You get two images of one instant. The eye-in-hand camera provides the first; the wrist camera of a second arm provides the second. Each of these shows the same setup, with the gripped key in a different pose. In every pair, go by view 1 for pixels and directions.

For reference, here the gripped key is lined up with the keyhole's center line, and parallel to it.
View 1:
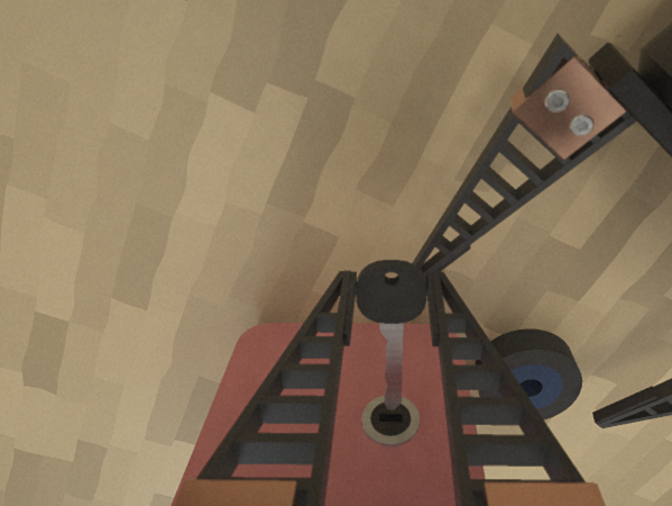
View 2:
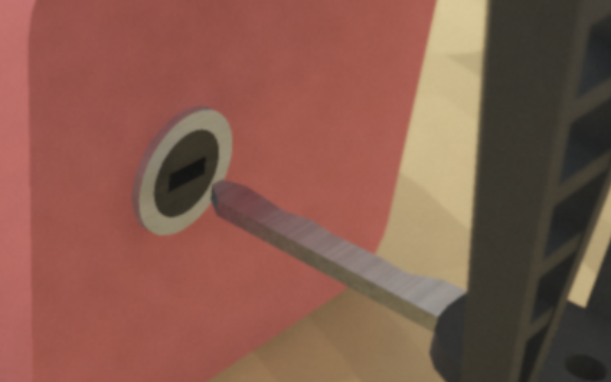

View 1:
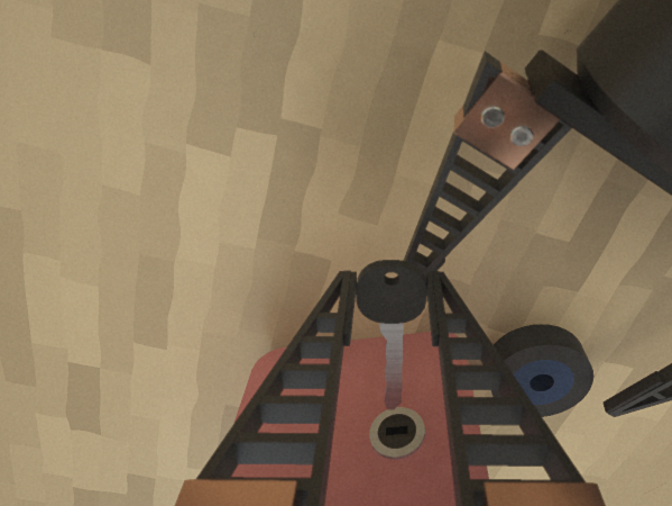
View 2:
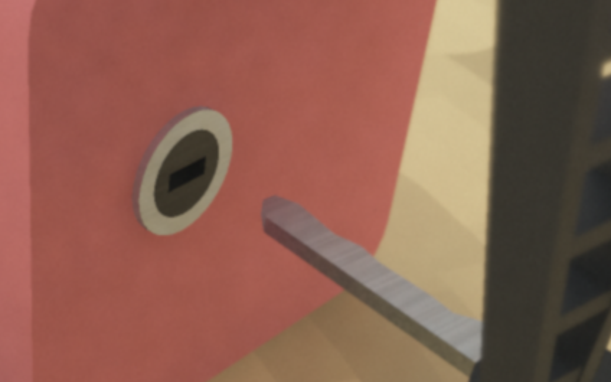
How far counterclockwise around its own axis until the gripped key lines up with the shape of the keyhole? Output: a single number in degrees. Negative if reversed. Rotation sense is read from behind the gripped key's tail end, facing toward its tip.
0
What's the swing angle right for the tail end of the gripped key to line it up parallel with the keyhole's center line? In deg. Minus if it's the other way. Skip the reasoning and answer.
-9
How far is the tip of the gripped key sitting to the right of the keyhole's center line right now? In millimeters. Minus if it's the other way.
-0.3
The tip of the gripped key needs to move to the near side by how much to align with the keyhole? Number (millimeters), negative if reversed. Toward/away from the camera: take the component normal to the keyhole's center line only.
-1.5
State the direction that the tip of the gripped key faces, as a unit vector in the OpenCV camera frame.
[0.00, 0.89, 0.46]
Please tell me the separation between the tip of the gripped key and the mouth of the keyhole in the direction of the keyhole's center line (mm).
13.1

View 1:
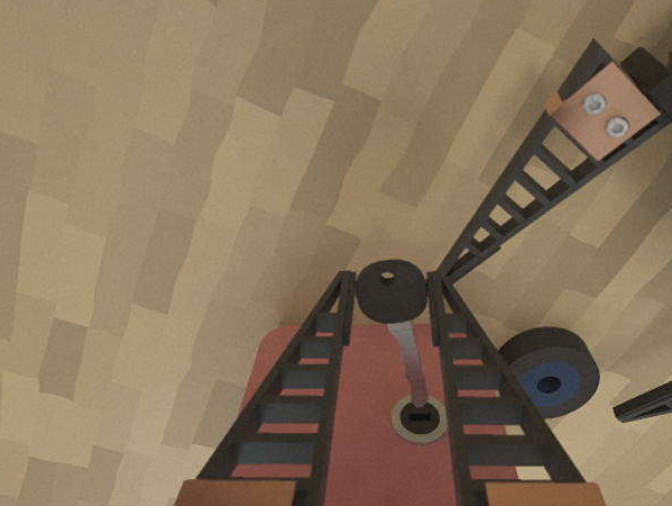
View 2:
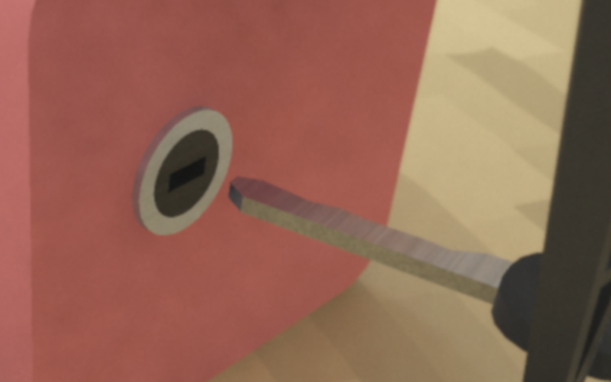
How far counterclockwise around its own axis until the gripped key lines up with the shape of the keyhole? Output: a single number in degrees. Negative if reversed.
3
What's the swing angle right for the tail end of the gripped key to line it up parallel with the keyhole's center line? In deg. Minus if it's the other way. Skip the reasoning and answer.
11
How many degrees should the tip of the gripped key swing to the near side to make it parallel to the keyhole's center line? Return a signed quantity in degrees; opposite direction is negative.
1
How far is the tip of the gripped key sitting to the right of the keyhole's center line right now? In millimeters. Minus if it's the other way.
-0.3
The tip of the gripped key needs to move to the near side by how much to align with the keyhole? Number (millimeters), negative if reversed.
-1.3
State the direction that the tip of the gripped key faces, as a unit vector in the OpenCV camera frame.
[0.20, 0.87, 0.46]
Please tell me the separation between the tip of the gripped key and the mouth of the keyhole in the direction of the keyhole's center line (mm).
7.2

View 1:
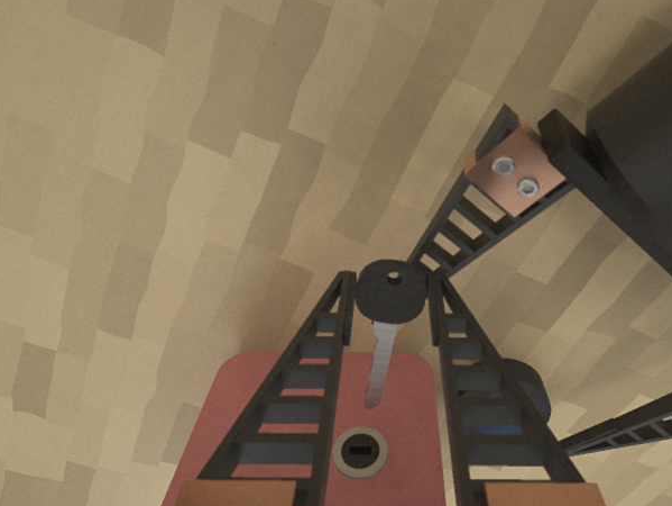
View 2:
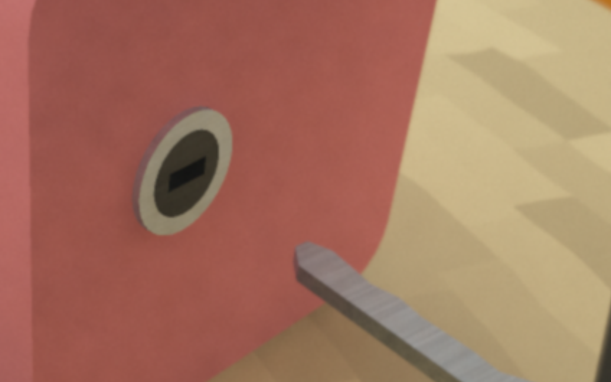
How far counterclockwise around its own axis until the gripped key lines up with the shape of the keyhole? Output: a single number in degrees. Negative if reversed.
0
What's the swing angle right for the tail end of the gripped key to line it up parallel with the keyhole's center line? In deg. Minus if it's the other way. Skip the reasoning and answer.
-9
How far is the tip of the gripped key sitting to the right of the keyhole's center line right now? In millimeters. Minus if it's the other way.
3.0
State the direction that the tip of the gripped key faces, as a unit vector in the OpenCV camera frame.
[-0.16, 0.88, 0.45]
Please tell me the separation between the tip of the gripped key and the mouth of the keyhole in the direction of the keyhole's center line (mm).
20.5

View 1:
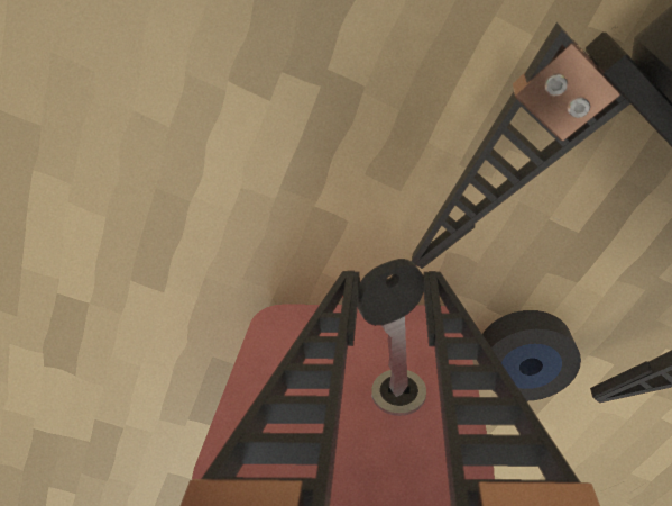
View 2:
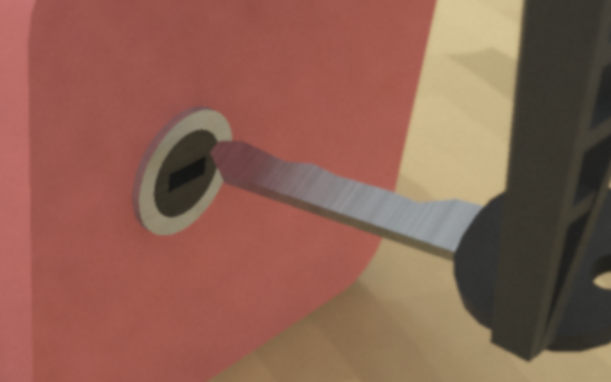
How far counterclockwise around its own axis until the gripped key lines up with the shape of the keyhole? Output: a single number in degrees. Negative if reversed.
-28
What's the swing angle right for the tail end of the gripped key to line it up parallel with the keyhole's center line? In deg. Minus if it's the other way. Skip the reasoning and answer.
3
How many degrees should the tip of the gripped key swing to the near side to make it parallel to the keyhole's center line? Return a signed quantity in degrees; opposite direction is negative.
6
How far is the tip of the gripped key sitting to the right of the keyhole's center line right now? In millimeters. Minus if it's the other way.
-0.5
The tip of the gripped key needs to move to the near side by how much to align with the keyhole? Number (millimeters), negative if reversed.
-4.8
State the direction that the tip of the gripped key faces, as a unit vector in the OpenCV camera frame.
[0.05, 0.83, 0.56]
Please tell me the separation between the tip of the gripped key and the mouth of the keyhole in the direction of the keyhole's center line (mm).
4.0
